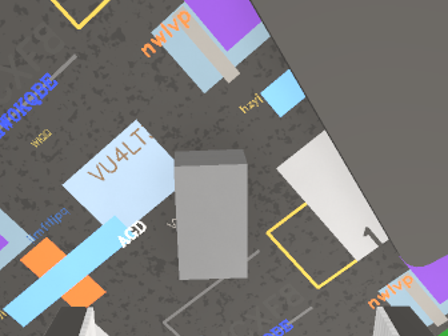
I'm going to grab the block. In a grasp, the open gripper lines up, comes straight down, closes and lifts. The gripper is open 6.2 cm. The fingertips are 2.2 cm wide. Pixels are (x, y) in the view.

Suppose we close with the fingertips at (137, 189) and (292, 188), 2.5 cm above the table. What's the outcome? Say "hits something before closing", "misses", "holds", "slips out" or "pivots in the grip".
misses
